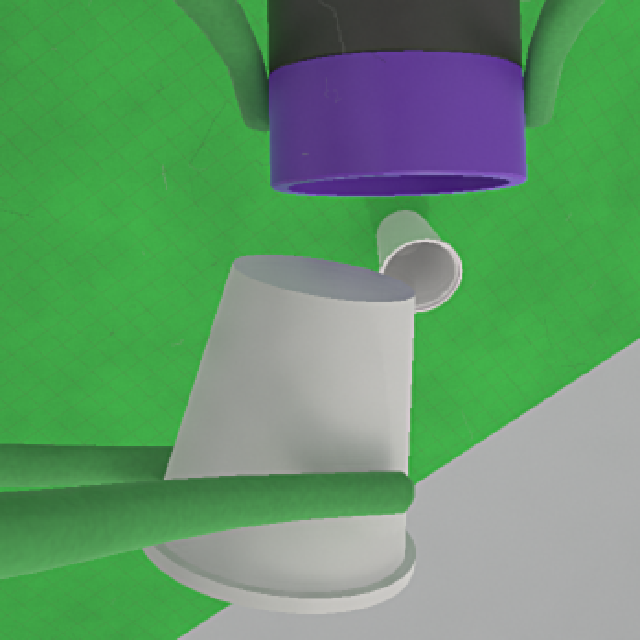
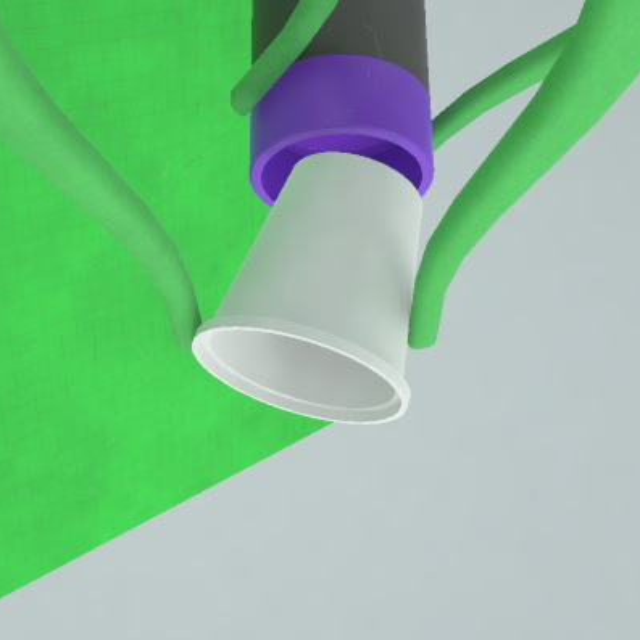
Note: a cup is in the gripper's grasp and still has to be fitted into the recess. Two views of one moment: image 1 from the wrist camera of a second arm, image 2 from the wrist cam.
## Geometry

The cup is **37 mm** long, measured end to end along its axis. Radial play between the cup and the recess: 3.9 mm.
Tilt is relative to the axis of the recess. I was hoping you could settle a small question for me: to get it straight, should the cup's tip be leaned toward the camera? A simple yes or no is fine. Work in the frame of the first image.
No
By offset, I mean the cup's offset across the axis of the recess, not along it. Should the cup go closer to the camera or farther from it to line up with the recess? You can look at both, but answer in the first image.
Farther
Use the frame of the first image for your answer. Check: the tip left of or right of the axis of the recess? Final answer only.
Left
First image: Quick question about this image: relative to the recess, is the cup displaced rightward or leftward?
It's displaced leftward.
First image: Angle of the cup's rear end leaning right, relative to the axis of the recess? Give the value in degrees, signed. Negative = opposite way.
-11
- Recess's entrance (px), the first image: [398, 186]
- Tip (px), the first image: [324, 277]
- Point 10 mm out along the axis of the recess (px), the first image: [400, 255]
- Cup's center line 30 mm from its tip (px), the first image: [287, 492]
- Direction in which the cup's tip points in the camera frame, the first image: [0.18, -0.98, -0.12]
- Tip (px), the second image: [356, 193]
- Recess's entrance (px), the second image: [341, 180]
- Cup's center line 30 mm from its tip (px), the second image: [310, 340]
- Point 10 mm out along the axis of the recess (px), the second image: [342, 224]
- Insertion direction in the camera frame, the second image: [-0.01, -0.94, 0.34]
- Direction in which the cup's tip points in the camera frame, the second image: [0.27, -0.90, 0.33]
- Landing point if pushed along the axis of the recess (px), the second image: [354, 132]
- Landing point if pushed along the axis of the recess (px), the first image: [322, 179]
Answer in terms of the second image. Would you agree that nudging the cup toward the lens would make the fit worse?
Yes
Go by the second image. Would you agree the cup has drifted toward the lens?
Yes
